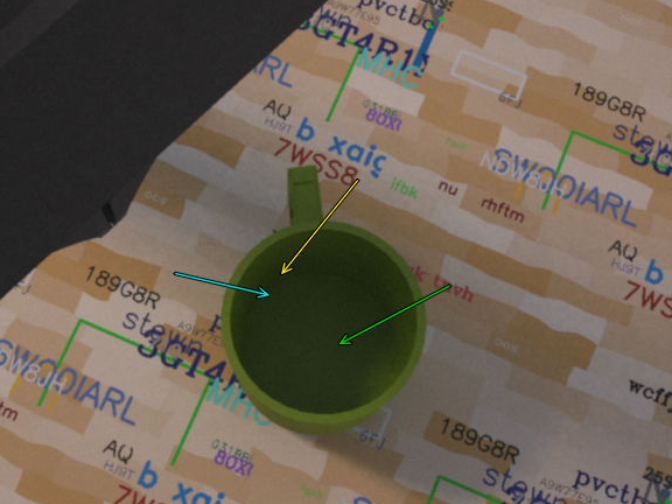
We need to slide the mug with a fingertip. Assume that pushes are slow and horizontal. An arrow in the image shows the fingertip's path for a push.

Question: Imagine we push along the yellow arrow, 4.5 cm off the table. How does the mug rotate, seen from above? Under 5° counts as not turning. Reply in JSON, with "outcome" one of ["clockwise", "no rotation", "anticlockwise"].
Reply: {"outcome": "anticlockwise"}
